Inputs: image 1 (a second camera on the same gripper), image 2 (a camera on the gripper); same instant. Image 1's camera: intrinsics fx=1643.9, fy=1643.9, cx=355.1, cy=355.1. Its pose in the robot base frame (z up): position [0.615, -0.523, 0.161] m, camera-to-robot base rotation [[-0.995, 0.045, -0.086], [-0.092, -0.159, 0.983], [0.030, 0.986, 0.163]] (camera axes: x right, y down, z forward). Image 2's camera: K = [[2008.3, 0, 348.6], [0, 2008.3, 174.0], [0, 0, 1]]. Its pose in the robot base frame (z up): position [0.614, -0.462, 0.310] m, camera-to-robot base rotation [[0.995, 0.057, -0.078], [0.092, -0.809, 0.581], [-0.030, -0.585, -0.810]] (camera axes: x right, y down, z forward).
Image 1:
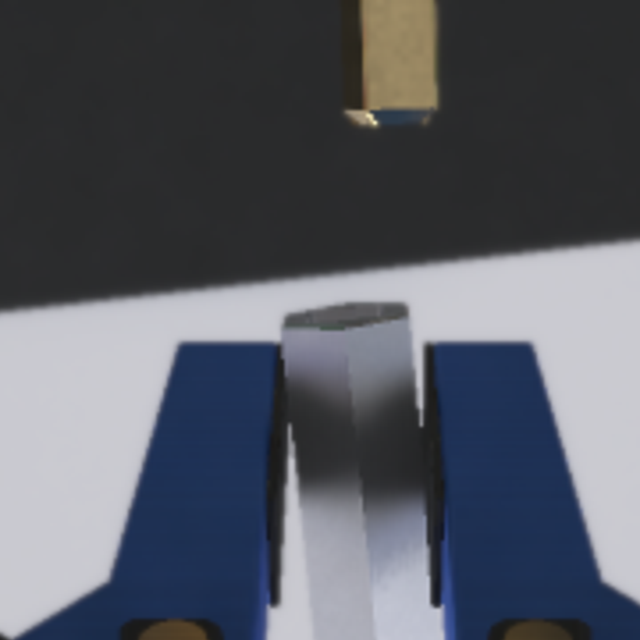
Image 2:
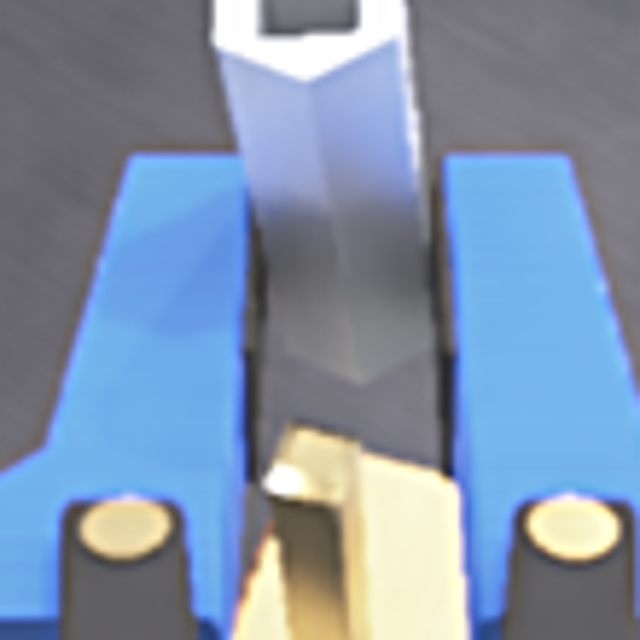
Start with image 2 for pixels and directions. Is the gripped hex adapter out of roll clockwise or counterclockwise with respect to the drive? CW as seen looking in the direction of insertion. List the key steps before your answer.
Across its leading end, its midline runs from (288, 318) to (434, 310)
Matched to the drive, that would run from (291, 299) to (431, 329)
So it's rolled about 18° counterclockwise
Answer: counterclockwise

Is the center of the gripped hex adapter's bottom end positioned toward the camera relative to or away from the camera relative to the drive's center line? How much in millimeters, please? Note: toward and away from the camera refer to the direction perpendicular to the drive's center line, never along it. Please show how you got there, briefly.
Image 2: leading end at (361, 314), drive at (313, 454)
Image 1: leading end at (345, 313), drive at (390, 123)
Let g be the gap along the axis, d the offset away from image 2's camera, and s the offset to the right in image 2
s ≈ 4.5 mm
In image 2 it looks 10.1 mm out along the axis: 0.47 g + 0.88 d - 0.03 s = 10.1
In image 1 it looks 16.3 mm out along the axis: 1.0 g - 0.02 d = 16.3
Solving: g = 16.4 mm, d = 2.9 mm
Answer: 2.9 mm away

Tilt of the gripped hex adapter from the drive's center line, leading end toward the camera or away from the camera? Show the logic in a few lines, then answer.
If it were straight, the gripped hex adapter would be seen about 32° from end-on
It's seen about 34° from end-on
Its back end leans 34 - 32 = 2° away from the camera, so its leading end points toward the camera
Answer: toward

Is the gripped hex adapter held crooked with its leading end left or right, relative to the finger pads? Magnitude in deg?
6 deg right
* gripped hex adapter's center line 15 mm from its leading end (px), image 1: (361, 479)
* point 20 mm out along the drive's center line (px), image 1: (396, 359)
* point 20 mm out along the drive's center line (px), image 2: (301, 326)
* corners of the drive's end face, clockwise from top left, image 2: (293, 419), (353, 435), (334, 490), (273, 474)
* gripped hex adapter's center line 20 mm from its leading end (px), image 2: (333, 152)
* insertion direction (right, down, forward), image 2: [0.03, 0.59, 0.81]
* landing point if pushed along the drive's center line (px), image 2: (366, 419)
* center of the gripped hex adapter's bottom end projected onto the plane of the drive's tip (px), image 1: (339, 124)
